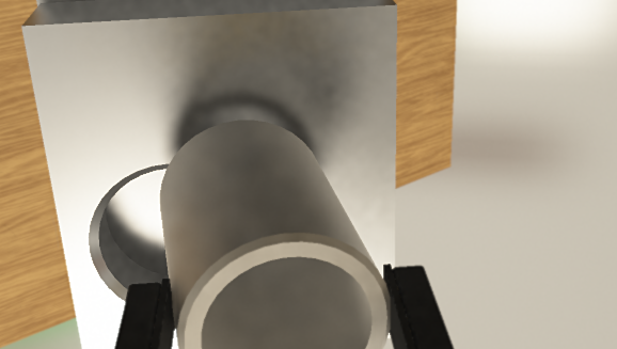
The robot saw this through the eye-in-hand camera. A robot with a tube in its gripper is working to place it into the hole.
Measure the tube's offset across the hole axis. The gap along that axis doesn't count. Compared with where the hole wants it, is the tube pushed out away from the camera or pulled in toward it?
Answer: Pulled in

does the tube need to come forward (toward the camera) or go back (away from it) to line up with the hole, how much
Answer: back, 16.2 mm

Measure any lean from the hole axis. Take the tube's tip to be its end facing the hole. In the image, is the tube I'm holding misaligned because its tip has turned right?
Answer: No

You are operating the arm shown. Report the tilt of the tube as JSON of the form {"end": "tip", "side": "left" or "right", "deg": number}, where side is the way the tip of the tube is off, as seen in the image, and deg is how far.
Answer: {"end": "tip", "side": "left", "deg": 7}

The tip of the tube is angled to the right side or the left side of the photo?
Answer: It is angled to the left side.

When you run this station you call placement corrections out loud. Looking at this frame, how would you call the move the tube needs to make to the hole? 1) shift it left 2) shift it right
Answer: 1

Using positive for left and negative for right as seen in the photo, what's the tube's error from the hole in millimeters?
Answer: -14.0 mm

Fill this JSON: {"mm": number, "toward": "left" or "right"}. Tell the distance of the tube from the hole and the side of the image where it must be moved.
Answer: {"mm": 14.0, "toward": "left"}
